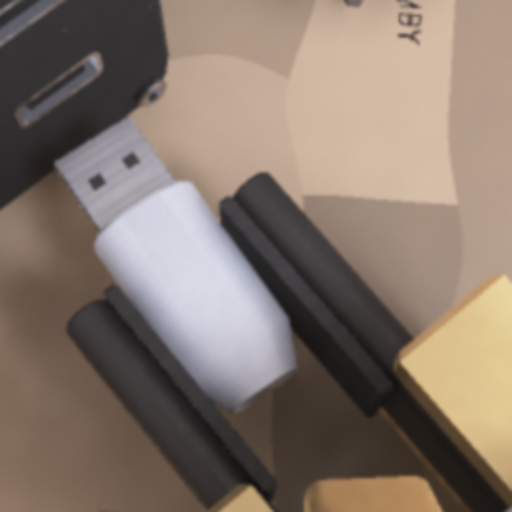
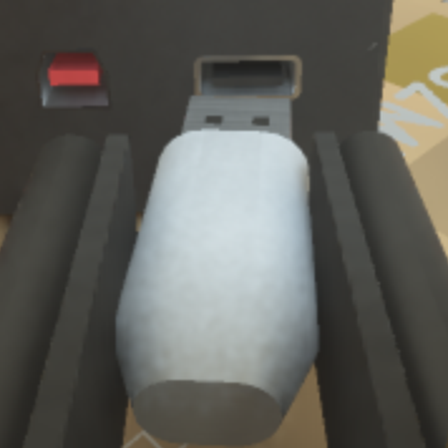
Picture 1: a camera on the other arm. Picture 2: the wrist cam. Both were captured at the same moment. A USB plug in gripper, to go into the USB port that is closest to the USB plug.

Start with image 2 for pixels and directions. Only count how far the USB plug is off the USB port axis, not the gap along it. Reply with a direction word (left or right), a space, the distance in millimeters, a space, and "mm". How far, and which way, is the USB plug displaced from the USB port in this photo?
left 1.3 mm
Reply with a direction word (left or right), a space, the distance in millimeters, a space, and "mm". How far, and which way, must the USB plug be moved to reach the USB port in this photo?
right 1.3 mm
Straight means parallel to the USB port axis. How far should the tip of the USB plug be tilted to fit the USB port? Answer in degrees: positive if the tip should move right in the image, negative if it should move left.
-4.9°
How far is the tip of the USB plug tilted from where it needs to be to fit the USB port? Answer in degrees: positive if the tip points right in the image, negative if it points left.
+4.9°
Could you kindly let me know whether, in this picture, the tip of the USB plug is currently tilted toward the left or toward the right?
The tip is tilted toward the right.
